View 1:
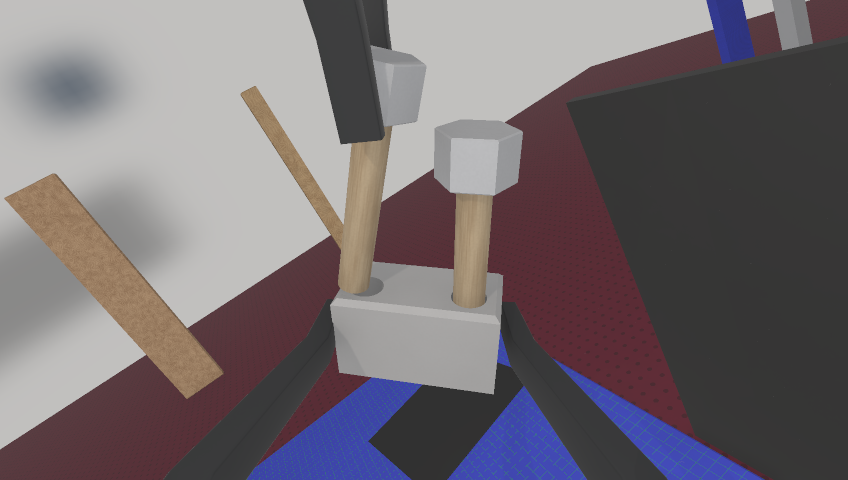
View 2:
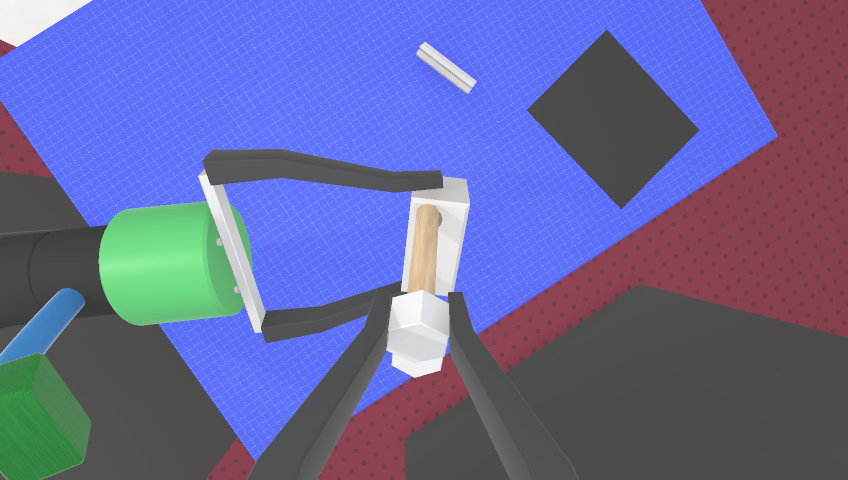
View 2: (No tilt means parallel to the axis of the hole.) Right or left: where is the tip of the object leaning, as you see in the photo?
right
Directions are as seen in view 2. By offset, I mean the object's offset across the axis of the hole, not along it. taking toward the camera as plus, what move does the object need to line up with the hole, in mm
-4.7 mm
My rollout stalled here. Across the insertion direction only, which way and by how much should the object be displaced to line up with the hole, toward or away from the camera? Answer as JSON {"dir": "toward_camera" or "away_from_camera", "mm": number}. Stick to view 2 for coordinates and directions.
{"dir": "away_from_camera", "mm": 4.7}
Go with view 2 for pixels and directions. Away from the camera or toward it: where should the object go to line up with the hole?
Away from it
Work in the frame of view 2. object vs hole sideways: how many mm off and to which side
1.3 mm, left
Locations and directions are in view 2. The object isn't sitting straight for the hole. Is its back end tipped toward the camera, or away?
Away
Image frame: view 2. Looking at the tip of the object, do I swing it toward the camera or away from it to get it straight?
Away
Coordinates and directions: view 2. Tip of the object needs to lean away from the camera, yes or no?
Yes
